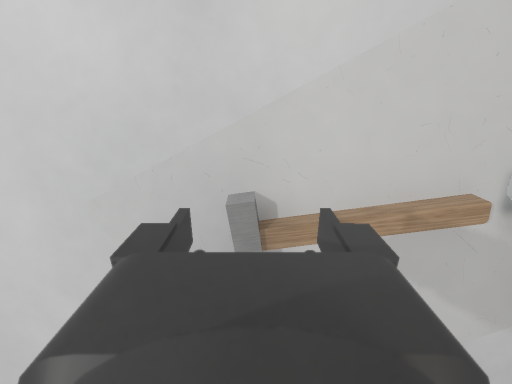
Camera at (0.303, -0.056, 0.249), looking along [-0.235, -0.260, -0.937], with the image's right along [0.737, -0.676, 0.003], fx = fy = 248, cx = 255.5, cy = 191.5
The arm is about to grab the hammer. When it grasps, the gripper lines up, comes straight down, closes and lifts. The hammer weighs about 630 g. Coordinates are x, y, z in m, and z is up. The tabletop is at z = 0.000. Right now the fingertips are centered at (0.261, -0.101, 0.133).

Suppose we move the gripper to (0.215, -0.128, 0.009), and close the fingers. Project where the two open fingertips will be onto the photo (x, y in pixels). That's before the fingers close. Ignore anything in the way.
(209, 211) and (271, 211)

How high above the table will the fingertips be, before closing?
0.009 m

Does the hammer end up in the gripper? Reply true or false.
true
